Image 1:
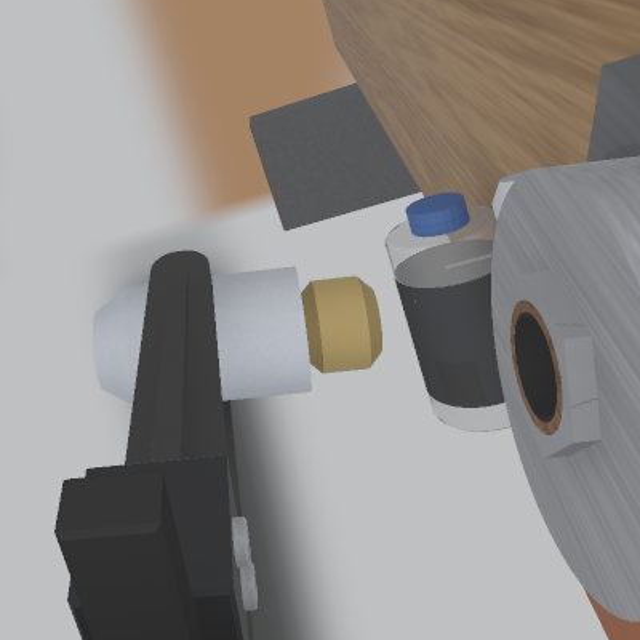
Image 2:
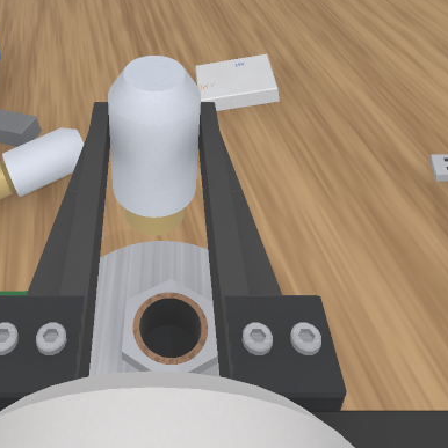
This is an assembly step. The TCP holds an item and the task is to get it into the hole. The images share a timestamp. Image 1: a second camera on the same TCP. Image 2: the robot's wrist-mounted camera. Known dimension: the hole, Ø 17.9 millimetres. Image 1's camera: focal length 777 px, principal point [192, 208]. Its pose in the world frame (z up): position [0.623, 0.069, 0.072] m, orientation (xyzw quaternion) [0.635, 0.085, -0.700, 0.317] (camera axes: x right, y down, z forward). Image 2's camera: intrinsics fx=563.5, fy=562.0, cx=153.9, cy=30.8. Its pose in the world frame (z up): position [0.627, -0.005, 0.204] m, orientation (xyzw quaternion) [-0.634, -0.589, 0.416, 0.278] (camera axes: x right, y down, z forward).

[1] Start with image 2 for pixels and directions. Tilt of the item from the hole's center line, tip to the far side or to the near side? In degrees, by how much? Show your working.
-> Tip at [154, 217]
50 mm back along its center line: [154, 83]
If it were straight, that would be at [154, 83]
The difference has a component of 0.0 px to the near side
At about 2.33 px/mm, that's 0.0 / 2.33 = 0.0 mm
Its back end leans asin(0.0 / 50) = 0° that way
Final answer: 0°
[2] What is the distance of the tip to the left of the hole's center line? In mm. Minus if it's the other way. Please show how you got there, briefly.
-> Tip at [154, 217], hole at [170, 326]
Gap along the axis ≈ 21.6 mm
Pushed straight in, it lands at [154, 263]
Its miss has a component of 16.7 px left
Scale that way ≈ 3.28 px/mm
Offset = 16.7 / 3.28 = 5.1 mm
Final answer: 5.1
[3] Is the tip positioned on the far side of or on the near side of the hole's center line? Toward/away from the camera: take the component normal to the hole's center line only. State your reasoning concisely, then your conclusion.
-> Image 2: tip at [154, 217], hole at [170, 326]
Image 1: tip at [375, 320], hole at [534, 366]
Let g be the gap along the axis, d the offset away from image 2's camera, and s the offset to the right in image 2
s ≈ -5.1 mm
In image 2 it looks 28.9 mm out along the axis: 0.52 g + 0.85 d + 0.02 s = 28.9
In image 1 it looks 26.1 mm out along the axis: 0.95 g + 0.21 d - 0.22 s = 26.1
Solving: g = 21.7 mm, d = 20.9 mm
Final answer: Far side
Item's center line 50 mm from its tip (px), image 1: [118, 348]
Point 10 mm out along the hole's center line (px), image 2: [170, 305]
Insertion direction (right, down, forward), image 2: [0.00, 0.86, 0.52]
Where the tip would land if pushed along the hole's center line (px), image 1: [490, 308]
